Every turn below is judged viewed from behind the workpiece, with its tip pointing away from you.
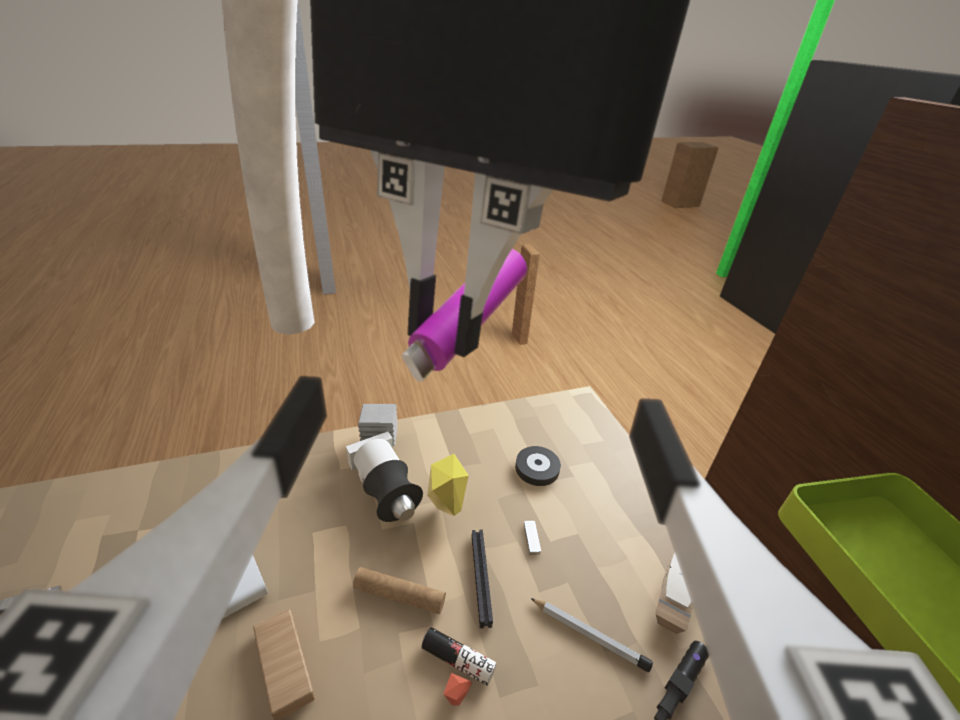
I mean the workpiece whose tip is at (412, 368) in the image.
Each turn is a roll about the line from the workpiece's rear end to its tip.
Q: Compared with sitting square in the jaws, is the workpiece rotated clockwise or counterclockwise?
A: clockwise

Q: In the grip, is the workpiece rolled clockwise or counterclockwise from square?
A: clockwise
